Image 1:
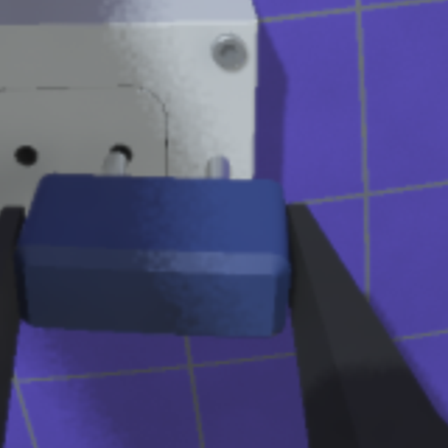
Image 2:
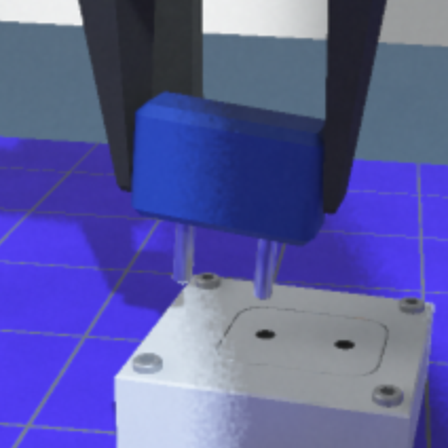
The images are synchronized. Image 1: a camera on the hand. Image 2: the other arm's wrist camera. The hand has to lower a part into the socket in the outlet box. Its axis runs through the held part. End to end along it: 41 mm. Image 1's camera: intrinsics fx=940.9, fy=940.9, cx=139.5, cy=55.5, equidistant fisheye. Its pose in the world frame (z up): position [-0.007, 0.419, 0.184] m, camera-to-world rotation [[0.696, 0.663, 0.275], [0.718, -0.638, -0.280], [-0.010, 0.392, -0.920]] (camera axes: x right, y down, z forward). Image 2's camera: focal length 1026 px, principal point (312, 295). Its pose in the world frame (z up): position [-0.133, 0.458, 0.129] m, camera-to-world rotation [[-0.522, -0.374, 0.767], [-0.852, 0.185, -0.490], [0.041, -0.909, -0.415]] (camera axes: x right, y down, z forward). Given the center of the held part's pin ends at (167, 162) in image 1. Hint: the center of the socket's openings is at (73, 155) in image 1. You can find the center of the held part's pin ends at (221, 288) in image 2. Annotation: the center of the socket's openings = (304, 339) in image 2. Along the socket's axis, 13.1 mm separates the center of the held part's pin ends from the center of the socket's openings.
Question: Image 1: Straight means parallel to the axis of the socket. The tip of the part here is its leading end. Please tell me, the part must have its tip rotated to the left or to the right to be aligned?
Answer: To the left.
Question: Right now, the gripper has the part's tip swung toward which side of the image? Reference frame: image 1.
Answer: Right
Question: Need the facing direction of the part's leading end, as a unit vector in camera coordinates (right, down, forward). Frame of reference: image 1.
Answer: [0.09, -0.41, 0.91]
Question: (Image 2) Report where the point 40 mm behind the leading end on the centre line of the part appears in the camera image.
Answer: (237, 117)
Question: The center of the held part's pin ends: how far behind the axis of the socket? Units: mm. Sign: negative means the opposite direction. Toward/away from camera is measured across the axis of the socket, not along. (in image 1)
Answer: -7
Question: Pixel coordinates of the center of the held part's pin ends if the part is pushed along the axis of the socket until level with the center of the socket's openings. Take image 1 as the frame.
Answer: (166, 129)
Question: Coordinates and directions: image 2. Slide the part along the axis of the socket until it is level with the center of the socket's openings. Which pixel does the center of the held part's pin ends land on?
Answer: (221, 339)
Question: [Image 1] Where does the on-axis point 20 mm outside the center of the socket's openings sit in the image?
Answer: (65, 208)
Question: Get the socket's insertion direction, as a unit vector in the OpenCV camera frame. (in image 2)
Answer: [-0.04, 0.91, 0.41]
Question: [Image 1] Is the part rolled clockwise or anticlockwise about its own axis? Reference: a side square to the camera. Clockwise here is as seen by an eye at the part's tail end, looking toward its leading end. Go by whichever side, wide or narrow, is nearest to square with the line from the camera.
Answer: anticlockwise
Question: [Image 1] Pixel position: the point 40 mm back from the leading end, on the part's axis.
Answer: (150, 297)
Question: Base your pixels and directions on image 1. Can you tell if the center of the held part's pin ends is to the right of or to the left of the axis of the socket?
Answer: right
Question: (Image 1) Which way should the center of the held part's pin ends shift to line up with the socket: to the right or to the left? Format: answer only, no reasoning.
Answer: left
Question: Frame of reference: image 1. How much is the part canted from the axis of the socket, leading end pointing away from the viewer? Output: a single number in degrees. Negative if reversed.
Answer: -1.2
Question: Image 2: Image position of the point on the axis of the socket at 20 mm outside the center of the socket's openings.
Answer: (308, 260)
